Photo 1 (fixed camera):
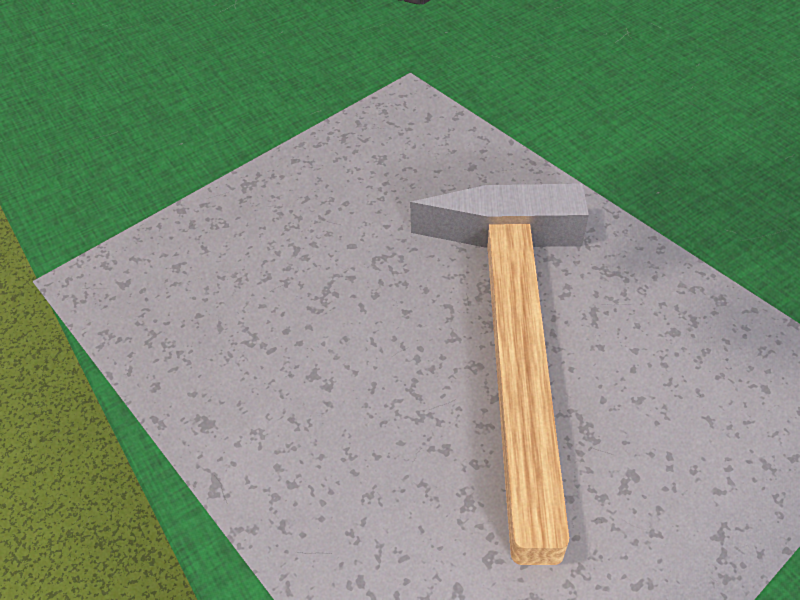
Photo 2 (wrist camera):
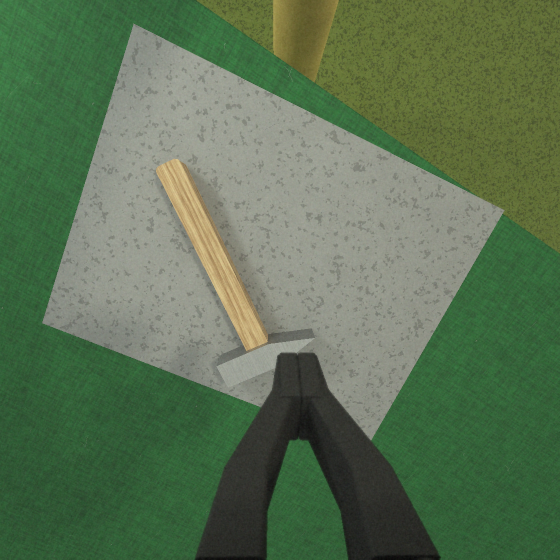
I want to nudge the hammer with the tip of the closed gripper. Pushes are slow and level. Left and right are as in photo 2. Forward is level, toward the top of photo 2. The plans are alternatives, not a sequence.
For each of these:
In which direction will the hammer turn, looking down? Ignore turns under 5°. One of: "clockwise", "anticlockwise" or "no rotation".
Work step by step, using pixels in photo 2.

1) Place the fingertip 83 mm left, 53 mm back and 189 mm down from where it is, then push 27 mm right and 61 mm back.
Center of mass: [255, 345]
Path: [205, 329] to [232, 380]
Looking along the push, its line passes 41 mm right of the center of mass.
Pushing on the right turns it counterclockwise.
Answer: anticlockwise

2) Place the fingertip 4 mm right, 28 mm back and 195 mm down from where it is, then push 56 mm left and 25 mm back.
Center of mass: [255, 345]
Path: [286, 305] to [235, 327]
Looking along the push, its line passes 26 mm right of the center of mass.
Pushing on the right turns it counterclockwise.
Answer: anticlockwise

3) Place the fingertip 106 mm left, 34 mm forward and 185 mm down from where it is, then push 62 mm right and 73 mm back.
Center of mass: [255, 345]
Path: [177, 249] to [241, 318]
Looking along the push, its line passes 11 mm left of the center of mass.
Pushing on the left turns it clockwise.
Answer: clockwise

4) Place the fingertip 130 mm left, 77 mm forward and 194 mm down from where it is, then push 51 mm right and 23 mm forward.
Center of mass: [255, 345]
Path: [152, 204] to [203, 181]
Looking along the push, its line passes 177 mm left of the center of mass.
Pushing on the left turns it clockwise.
Answer: clockwise

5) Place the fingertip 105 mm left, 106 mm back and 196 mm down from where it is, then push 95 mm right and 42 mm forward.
Center of mass: [255, 345]
Path: [189, 371] to [272, 335]
The line of the push goes through the center of mass.
That leaves almost no lever to turn it.
Answer: no rotation

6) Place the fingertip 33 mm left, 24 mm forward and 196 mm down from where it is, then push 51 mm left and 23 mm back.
Center of mass: [255, 345]
Path: [251, 257] to [203, 279]
Looking along the push, its line passes 89 mm right of the center of mass.
Pushing on the right turns it counterclockwise.
Answer: anticlockwise
